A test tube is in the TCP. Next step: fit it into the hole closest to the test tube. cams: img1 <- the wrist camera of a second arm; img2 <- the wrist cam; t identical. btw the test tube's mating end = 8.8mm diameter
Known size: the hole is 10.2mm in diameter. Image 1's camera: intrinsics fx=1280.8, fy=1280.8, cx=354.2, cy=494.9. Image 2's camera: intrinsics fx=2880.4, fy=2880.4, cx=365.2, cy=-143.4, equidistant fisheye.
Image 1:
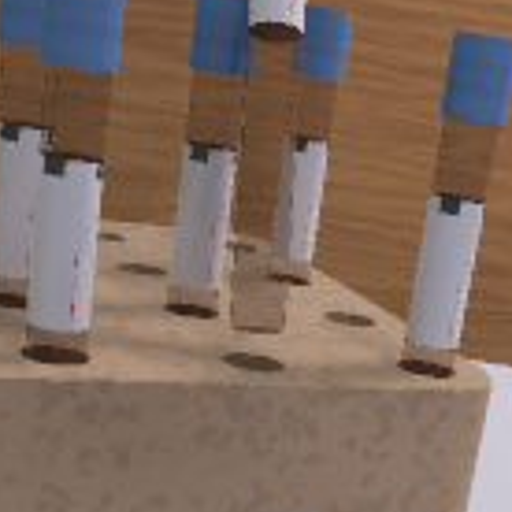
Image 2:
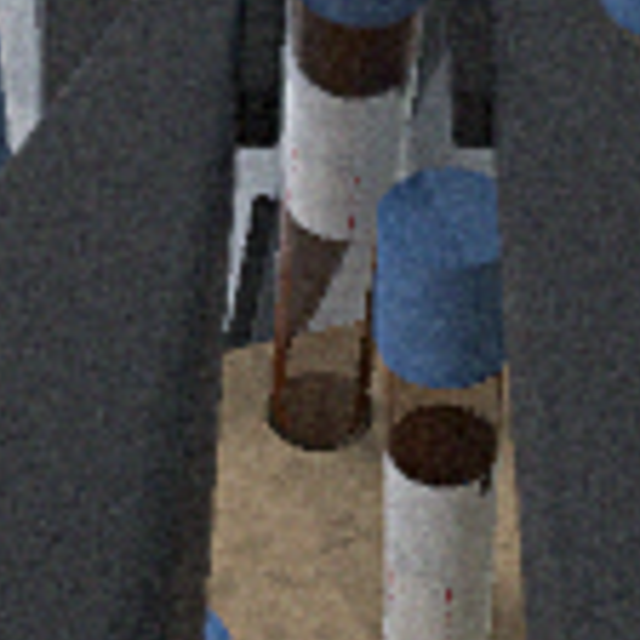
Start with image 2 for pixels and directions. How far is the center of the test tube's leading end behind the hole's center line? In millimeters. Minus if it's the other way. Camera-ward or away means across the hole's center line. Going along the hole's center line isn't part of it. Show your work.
Image 2: bottom at [319, 401], hole at [320, 411]
Image 1: bottom at [257, 330], hole at [253, 362]
Let g be the gap along the axis, d the offset away from image 2's camera, and s the offset to the right in image 2
s ≈ -0.1 mm
In image 2 it looks 0.9 mm out along the axis: 0.67 g + 0.74 d = 0.9
In image 1 it looks 5.2 mm out along the axis: 0.97 g - 0.26 d - 0.02 s = 5.2
Solving: g = 4.6 mm, d = -2.9 mm
Answer: -2.9

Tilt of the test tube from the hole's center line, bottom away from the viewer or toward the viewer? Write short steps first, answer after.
If it were straight, the test tube would be seen about 42° from end-on
It's seen about 20° from end-on
Its back end leans 42 - 20 = 22° toward the viewer, so its bottom points away from the viewer
Answer: away

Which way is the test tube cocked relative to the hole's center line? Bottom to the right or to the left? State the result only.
left
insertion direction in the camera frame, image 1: [-0.16, 0.92, 0.35]
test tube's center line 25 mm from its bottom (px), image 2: [329, 298]
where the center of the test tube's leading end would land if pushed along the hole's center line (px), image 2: [319, 434]
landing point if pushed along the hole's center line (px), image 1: [253, 357]

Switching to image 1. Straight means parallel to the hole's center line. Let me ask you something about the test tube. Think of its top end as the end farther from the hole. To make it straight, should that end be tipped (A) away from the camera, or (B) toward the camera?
B
